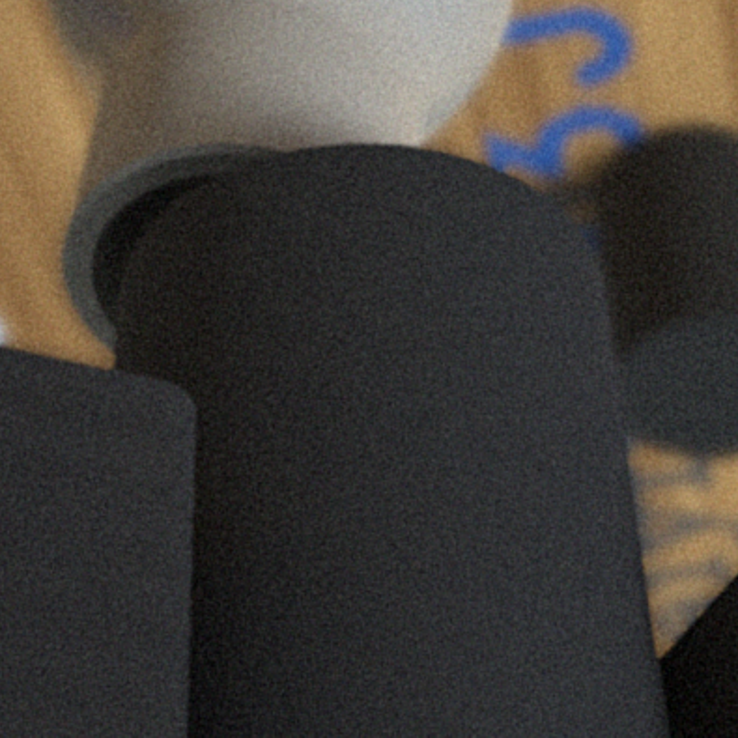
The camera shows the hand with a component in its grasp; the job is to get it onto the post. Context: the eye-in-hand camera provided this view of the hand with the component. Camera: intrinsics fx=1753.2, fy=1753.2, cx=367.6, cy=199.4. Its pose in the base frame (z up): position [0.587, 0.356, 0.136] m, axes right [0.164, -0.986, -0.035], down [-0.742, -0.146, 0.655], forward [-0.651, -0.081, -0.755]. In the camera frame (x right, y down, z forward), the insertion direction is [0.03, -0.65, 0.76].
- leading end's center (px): (361,306)
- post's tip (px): (236,285)
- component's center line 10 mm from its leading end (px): (366,509)
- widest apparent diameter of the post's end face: 355 px
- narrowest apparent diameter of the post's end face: 254 px
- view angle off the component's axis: 50.8°
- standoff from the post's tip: 2.5 mm
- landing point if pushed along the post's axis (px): (364,266)
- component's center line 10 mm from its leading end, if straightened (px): (352,491)
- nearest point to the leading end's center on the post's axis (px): (231,325)
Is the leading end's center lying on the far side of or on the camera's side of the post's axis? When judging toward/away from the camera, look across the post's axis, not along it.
camera's side
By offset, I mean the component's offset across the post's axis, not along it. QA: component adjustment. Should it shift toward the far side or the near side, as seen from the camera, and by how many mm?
Far side, 1.8 mm
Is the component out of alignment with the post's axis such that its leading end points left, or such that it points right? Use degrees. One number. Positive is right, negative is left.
-3.8
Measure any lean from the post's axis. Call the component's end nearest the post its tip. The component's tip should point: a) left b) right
b
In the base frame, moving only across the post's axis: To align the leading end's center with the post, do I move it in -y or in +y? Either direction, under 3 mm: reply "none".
+y
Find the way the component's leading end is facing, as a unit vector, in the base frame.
[0.10, 0.07, -0.99]
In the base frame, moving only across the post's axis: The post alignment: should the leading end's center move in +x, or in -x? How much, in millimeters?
2.2 mm -x
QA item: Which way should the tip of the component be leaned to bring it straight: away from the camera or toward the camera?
The tip should be leaned 6.1° away from the camera.
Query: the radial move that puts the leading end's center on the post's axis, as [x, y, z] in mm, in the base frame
[-2.2, 5.3, 0.0]
